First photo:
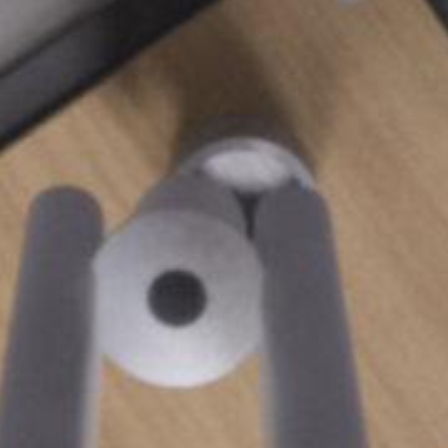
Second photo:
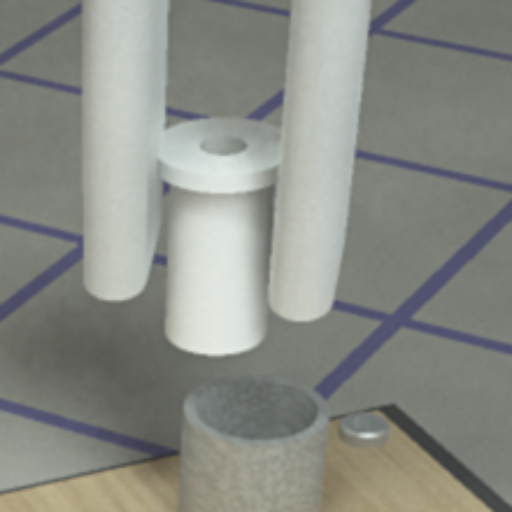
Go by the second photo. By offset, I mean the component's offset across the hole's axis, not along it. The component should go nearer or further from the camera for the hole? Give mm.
Nearer, 1.5 mm.
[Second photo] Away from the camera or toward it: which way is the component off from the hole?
away
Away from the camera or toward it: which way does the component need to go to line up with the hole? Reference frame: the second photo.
toward
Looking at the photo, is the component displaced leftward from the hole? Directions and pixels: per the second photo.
Yes
